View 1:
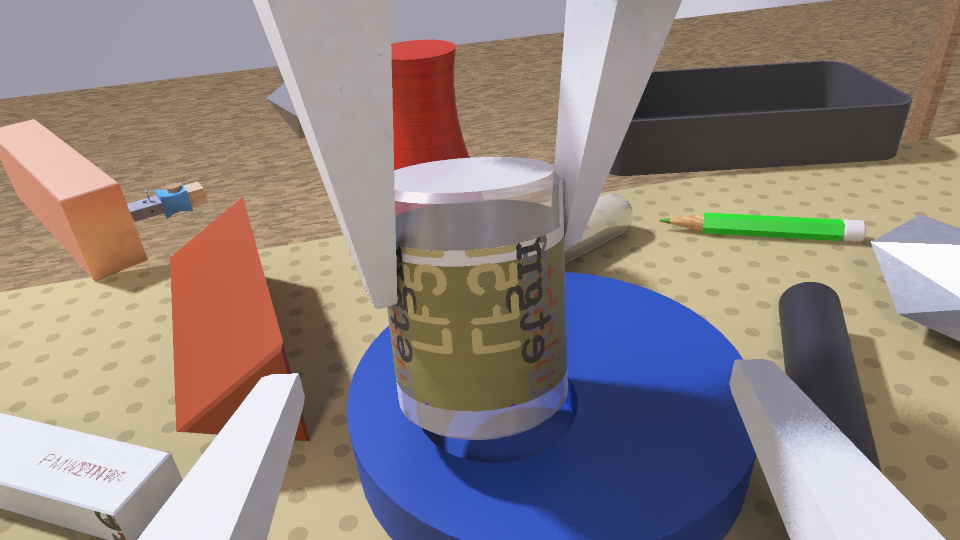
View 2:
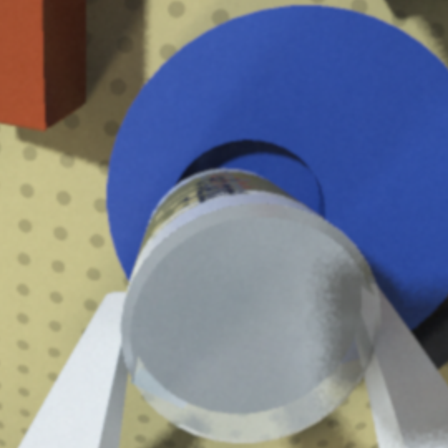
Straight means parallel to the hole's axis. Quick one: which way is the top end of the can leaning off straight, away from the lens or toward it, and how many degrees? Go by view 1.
Away from the lens, 12°
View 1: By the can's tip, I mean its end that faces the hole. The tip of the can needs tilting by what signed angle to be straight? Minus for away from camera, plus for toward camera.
-12°
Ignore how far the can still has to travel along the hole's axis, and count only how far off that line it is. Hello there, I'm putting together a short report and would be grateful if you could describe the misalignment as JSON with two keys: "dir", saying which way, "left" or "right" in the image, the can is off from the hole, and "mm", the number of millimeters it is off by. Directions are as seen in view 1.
{"dir": "left", "mm": 4}
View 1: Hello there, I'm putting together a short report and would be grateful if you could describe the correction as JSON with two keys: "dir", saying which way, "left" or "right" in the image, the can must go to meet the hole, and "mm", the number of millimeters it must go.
{"dir": "right", "mm": 4}
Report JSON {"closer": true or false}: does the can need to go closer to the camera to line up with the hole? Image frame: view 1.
{"closer": false}
